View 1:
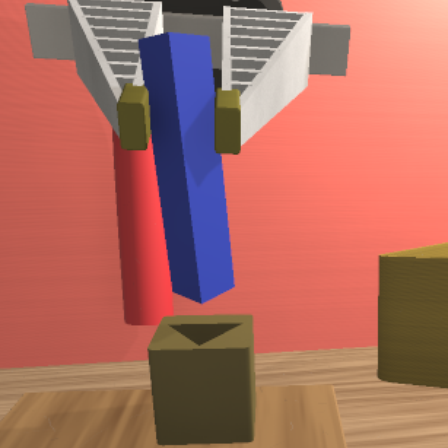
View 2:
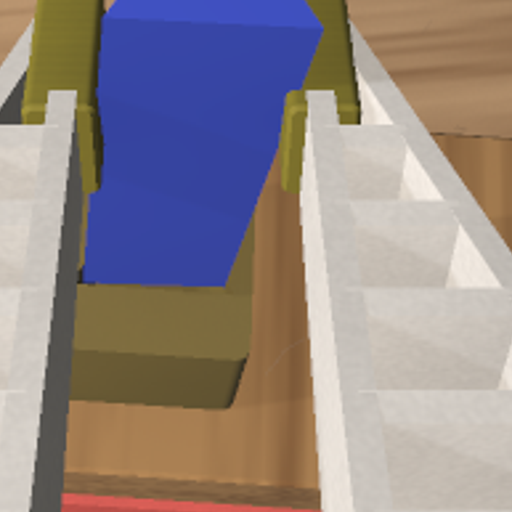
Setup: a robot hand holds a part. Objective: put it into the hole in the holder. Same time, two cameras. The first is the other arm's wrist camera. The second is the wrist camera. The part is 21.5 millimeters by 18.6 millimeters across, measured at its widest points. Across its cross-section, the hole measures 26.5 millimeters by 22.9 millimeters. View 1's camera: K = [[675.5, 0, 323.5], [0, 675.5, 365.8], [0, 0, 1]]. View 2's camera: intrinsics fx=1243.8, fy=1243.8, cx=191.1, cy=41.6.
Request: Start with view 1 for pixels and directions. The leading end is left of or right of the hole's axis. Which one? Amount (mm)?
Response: 0.6 mm right

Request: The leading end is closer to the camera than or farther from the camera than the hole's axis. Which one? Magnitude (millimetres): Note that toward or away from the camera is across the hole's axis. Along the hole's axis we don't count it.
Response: 4.6 mm farther

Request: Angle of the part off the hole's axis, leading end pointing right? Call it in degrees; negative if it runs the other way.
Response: 3

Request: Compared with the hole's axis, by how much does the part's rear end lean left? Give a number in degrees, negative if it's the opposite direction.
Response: 3

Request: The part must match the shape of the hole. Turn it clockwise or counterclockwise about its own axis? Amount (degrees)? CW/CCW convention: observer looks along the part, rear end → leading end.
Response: 3 degrees clockwise

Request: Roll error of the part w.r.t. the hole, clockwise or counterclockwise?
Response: counterclockwise
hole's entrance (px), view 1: [203, 330]
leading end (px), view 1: [203, 294]
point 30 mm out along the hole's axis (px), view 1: [198, 242]
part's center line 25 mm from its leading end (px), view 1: [194, 219]
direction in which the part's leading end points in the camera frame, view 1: [0.05, 0.93, 0.37]
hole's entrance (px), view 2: [155, 243]
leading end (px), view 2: [154, 245]
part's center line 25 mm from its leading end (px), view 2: [168, 182]
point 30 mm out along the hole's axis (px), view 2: [160, 170]
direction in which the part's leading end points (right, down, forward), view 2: [-0.10, 0.49, 0.87]
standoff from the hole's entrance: 11.5 mm
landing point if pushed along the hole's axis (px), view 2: [153, 270]
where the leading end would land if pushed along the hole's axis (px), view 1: [205, 326]
